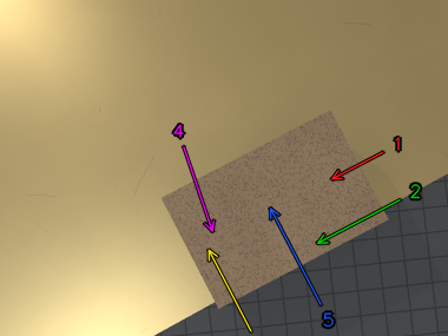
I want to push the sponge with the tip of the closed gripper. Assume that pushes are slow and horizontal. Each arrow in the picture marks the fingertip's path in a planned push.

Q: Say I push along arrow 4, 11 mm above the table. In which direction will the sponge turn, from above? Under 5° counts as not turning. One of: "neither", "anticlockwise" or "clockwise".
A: anticlockwise
